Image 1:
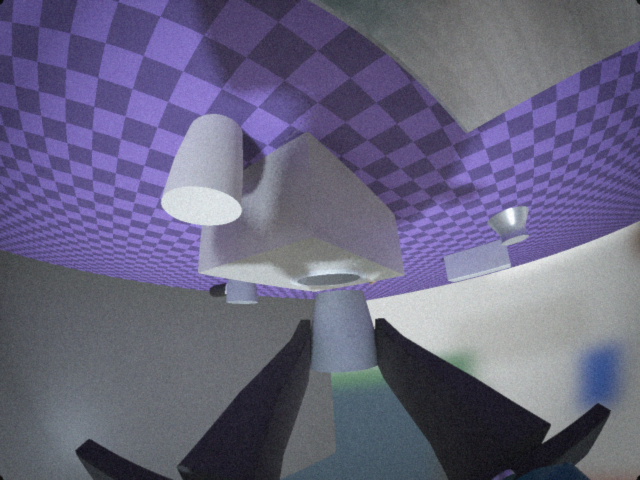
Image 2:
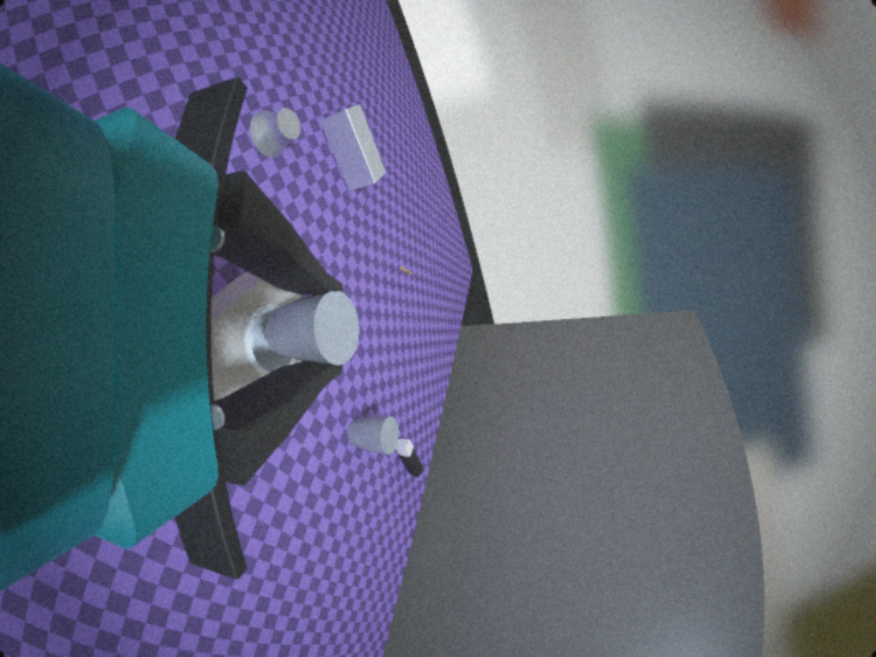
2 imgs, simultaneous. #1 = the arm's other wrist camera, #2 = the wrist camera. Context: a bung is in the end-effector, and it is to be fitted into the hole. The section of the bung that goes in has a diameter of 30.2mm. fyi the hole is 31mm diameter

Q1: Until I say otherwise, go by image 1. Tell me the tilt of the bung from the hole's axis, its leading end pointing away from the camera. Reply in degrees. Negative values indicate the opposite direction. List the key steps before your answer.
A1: If it were straight, the bung would be seen about 83° from end-on
It's seen about 82° from end-on
Its tail end leans 83 - 82 = 1° closer to the camera, so its leading end points farther from the camera
=> +1
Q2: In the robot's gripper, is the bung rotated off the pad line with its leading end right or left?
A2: Left
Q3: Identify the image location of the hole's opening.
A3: [328, 280]
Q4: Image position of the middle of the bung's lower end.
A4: [340, 294]
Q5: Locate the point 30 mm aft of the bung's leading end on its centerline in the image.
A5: [343, 355]
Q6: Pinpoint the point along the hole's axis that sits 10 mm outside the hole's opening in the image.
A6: [330, 300]
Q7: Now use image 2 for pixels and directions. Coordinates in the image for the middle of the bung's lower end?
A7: [283, 331]
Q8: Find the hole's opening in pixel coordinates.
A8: [274, 341]
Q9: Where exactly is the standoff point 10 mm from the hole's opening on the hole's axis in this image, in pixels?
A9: [287, 340]
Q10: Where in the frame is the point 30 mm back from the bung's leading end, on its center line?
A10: [329, 328]
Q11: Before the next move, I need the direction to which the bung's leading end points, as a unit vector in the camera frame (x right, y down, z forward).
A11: [-0.93, 0.05, 0.36]
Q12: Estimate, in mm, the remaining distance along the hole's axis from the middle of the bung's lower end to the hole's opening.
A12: 7.1 mm
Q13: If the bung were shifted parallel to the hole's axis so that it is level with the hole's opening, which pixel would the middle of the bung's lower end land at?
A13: [273, 331]
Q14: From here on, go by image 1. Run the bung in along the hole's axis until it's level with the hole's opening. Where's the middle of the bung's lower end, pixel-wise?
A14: [338, 279]
